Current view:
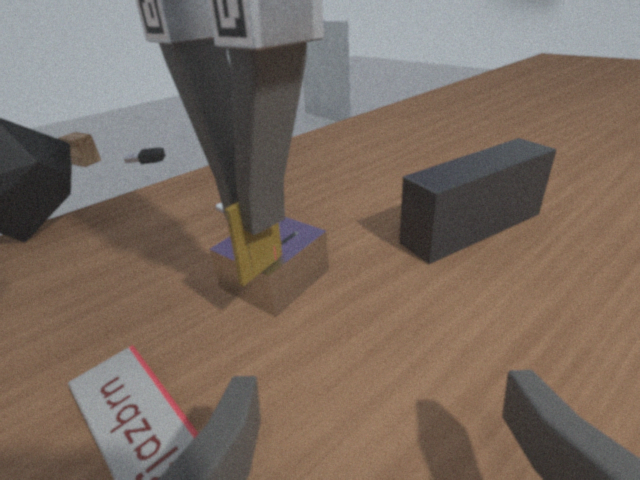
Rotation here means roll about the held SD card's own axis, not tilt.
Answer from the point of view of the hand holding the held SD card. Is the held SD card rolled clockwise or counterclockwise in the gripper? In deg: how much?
Counterclockwise, 13 degrees
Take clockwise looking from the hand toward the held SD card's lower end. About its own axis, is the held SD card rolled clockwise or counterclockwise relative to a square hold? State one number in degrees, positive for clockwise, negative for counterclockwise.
-13
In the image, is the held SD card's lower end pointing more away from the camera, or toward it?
Away
